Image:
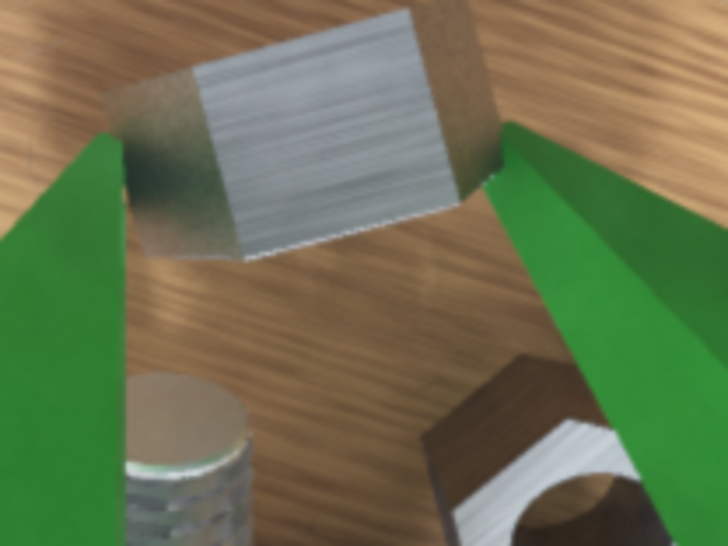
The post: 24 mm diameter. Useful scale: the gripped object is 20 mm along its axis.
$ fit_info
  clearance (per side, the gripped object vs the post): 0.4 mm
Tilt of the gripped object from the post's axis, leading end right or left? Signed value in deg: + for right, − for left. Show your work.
Leading end at (325, 210)
20 mm back along its center line: (281, 47)
If it were straight, that would be at (328, 45)
The difference has a component of 44.7 px left
At about 8.8 px/mm, that's 44.7 / 8.8 = 5.1 mm
Its back end leans asin(5.1 / 20) = 15° that way, so its leading end points right
Final answer: 15
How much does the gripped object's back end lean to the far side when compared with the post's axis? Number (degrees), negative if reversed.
14
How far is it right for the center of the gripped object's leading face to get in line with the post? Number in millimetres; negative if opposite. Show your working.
Leading end at (325, 210), post at (160, 415)
Gap along the axis ≈ 29.0 mm
Pushed straight on, it lands at (321, 426)
Its miss has a component of 160.6 px right
Scale that way ≈ 7.92 px/mm
Offset = 160.6 / 7.92 = 20.3 mm
Final answer: -20.3
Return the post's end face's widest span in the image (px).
168
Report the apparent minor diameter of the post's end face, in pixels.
92
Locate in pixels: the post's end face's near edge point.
(154, 465)
